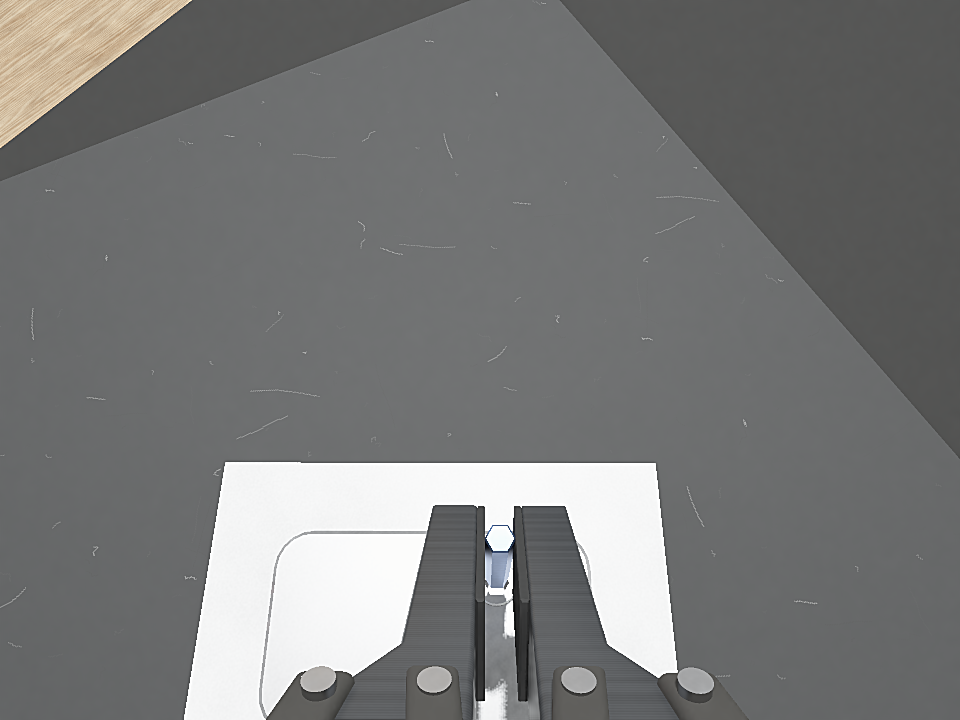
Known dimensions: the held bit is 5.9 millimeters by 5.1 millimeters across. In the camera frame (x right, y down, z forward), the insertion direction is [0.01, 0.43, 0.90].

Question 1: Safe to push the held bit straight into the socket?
Yes. It's lined up and straight, so push it straight in.
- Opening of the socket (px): [496, 582]
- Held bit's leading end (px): [496, 577]
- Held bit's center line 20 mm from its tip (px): [497, 562]
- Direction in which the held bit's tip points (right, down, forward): [0.01, 0.43, 0.90]
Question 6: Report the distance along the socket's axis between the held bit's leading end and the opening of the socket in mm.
Unclear when looking along the axis: roughly 6 to 26 mm. A look from the side would settle it.
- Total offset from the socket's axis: 0.1 mm
